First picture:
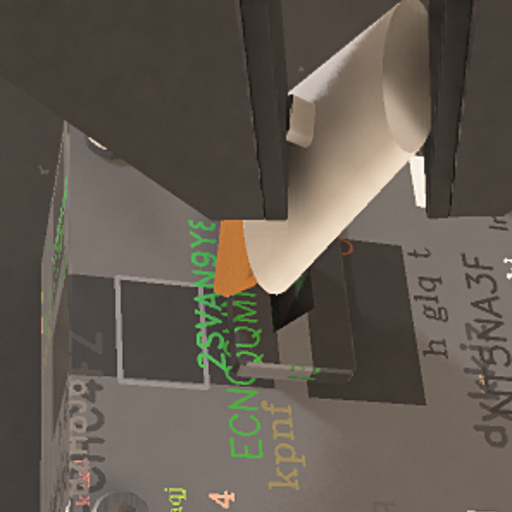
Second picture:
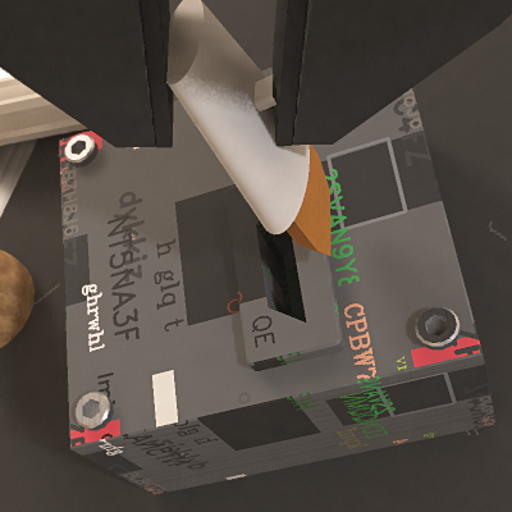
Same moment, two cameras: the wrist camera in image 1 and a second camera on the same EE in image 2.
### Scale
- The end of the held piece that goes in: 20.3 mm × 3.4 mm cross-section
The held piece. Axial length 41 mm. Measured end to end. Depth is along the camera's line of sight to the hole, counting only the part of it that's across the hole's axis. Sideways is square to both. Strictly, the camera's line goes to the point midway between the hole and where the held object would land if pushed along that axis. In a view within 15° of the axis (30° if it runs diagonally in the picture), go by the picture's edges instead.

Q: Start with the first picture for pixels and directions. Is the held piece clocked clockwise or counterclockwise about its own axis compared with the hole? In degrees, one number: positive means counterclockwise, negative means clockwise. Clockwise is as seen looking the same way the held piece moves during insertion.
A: -6
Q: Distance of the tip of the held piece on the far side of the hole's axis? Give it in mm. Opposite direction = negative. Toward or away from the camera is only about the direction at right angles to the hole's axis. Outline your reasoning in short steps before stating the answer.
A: The first picture: tip at (227,244), hole at (287,254)
The second picture: tip at (324,225), hole at (278,260)
Let g be the gap along the axis, d the offset away from the first picture's camera, and s the offset to the right in the first picture
s ≈ -7.6 mm
In the first picture it looks -2.2 mm out along the axis: 0.65 g + 0.76 d + 0.03 s = -2.2
In the second picture it looks 1.0 mm out along the axis: 0.53 g - 0.64 d + 0.56 s = 1.0
Solving: g = 3.3 mm, d = -5.4 mm
Final answer: -5.4
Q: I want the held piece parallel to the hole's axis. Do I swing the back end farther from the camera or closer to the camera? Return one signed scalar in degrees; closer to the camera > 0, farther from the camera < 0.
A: -7
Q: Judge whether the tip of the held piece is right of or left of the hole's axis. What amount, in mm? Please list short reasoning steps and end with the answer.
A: Tip at (227,244), hole at (287,254)
Gap along the axis ≈ 3.3 mm
Pushed straight in, it lands at (221,260)
Its miss has a component of 58.7 px left
Scale that way ≈ 7.74 px/mm
Offset = 58.7 / 7.74 = 7.6 mm
Final answer: 7.6 mm left
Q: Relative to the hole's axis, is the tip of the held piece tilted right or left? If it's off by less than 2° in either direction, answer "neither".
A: Left
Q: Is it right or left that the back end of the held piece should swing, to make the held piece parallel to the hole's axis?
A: Left
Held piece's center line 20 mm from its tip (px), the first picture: (303,173)
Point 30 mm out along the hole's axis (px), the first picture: (362,90)
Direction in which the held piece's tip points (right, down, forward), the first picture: [-0.50, 0.21, 0.84]
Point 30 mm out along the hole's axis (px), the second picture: (218,161)
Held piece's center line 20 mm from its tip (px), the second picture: (263,145)
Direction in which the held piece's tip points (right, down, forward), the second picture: [0.54, 0.48, 0.69]
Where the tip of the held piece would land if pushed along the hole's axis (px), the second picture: (328,235)
